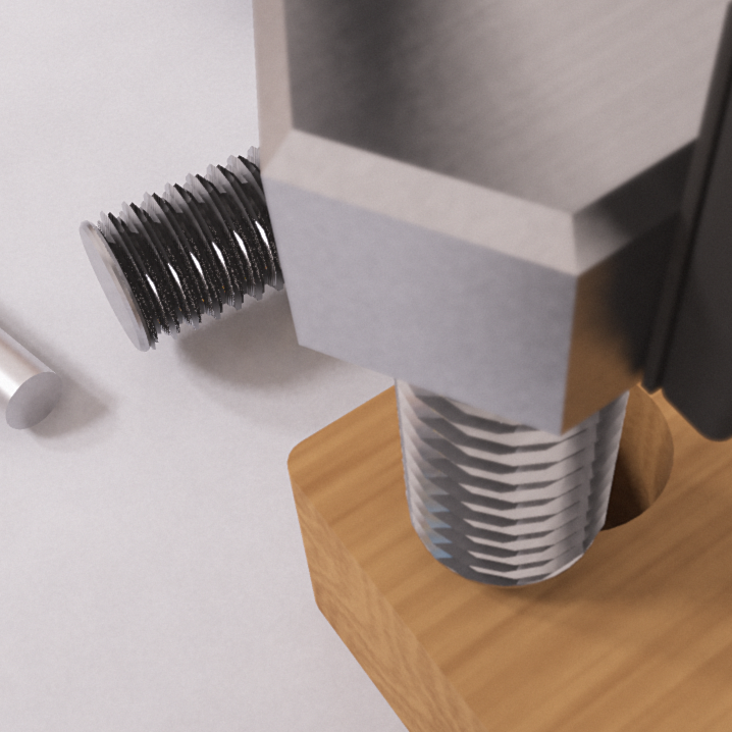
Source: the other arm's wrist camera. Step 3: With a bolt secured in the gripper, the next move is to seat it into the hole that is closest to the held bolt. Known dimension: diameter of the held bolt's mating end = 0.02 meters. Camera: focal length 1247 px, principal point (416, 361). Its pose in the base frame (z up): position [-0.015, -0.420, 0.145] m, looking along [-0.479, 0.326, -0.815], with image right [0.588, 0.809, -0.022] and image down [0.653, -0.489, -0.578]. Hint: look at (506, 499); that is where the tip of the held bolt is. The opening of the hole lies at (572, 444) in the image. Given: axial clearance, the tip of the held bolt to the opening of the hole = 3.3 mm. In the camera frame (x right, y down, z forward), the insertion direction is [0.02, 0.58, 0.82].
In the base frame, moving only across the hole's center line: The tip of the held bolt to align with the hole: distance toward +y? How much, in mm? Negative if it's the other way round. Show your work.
Move to the right ≈ 6.1 mm, along [0.71, 0.71, 0.00]
Move further from the camera ≈ 9.5 mm, along [-0.71, 0.71, 0.00]
y: 6.1 × 0.71 + 9.5 × 0.71 = 11.1 mm
Answer: 11.1

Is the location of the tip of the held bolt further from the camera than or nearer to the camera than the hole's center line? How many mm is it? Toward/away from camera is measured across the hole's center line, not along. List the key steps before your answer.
Lower end at (506, 499), hole at (572, 444)
Gap along the axis ≈ 3.3 mm
Pushed straight in, it lands at (504, 515)
Its miss has a component of 79.6 px nearer to the camera
Scale that way ≈ 8.4 px/mm
Offset = 79.6 / 8.4 = 9.5 mm
Answer: nearer, 9.5 mm

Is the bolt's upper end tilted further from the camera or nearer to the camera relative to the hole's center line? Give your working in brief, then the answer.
If it were straight, the bolt would be seen about 29° from end-on
It's seen about 26° from end-on
Its upper end leans 29 - 26 = 3° nearer to the camera, so its lower end points further from the camera
Answer: nearer

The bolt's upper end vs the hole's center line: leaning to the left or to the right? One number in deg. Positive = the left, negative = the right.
1

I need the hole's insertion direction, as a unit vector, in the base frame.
[0.00, 0.00, -1.00]

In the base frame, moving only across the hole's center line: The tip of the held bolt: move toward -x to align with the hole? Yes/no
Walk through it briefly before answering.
Move to the right ≈ 6.1 mm, along [0.71, 0.71, 0.00]
Move further from the camera ≈ 9.5 mm, along [-0.71, 0.71, 0.00]
x: 6.1 × 0.71 + 9.5 × -0.71 = -2.4 mm
Answer: yes

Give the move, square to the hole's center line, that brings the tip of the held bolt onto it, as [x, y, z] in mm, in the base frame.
[-2.4, 11.0, 0.0]
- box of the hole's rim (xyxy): [473, 362, 673, 533]
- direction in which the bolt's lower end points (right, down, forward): [0.04, 0.54, 0.84]
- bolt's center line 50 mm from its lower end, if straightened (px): (533, 131)
